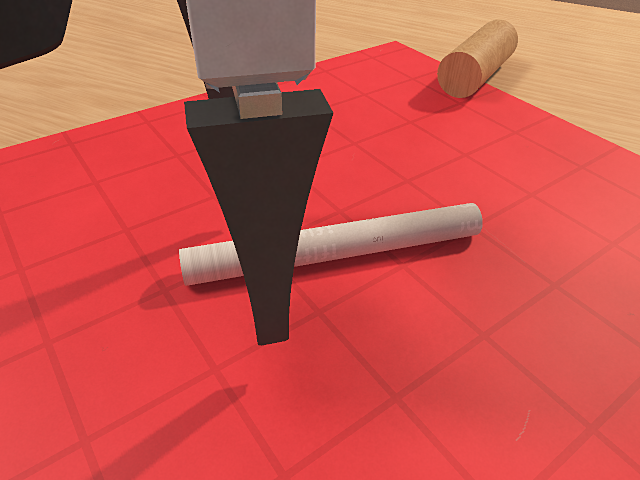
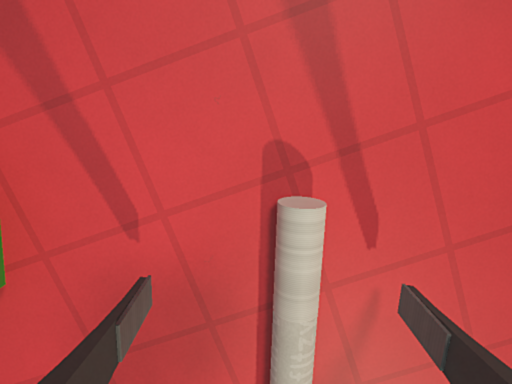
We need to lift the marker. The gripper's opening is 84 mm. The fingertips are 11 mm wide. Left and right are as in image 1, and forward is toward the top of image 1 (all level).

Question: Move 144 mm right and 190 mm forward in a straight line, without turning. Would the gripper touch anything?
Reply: Yes
